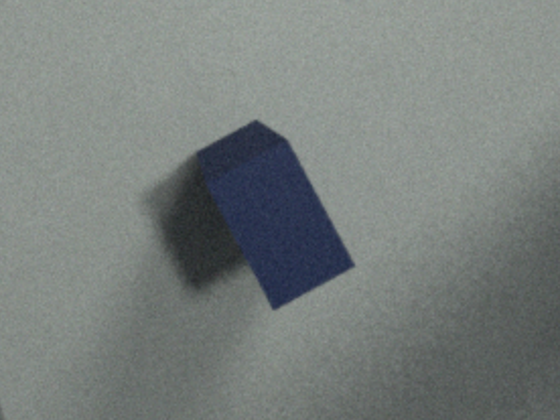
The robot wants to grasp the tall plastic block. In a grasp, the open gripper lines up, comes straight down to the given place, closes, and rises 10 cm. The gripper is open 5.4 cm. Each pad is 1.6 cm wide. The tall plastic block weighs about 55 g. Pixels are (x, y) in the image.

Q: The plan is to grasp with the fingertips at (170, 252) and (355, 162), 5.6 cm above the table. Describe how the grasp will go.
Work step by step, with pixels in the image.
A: Way in: clear.
The fingers overlap it by 2.6 cm from their tips.
Width at the pads: 2.2 cm
Once gripped, the pads press on it head-on.
Weight: about 55 g
Center of mass: (263, 200), 0.1 cm horizontally from the middle of where it's gripped
The pads can hold that.
Answer: It's held firmly, and lifts cleanly.
